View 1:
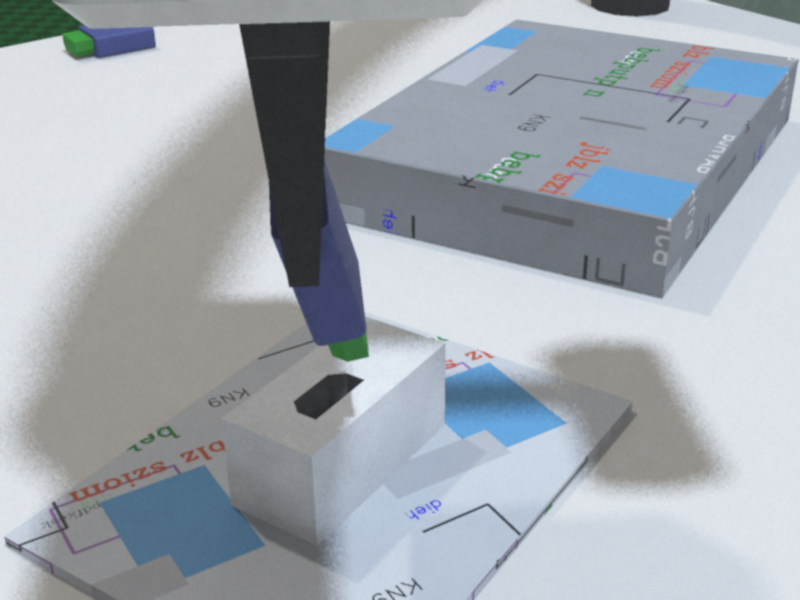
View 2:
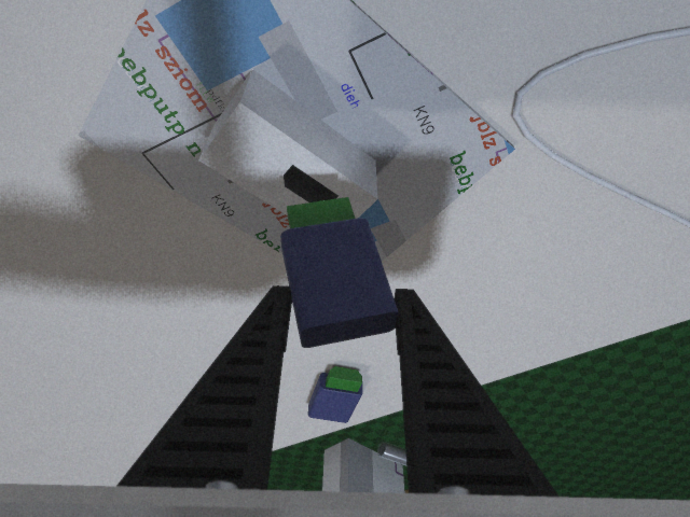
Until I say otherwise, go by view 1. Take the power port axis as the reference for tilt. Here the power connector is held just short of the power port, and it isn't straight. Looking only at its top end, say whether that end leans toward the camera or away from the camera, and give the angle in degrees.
Toward the camera, 15°
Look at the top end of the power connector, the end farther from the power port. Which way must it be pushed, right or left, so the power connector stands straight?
Right
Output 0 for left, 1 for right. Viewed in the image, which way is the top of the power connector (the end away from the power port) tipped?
0
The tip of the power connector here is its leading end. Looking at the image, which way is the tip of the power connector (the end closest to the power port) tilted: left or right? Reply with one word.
right
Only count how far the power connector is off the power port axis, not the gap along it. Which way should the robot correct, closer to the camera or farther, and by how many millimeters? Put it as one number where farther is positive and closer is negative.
+4.1 mm
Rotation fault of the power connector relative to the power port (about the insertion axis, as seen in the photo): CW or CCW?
CCW
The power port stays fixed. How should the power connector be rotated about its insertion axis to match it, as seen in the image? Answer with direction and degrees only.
clockwise 38 degrees
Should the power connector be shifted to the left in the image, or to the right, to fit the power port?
It should be shifted to the left.
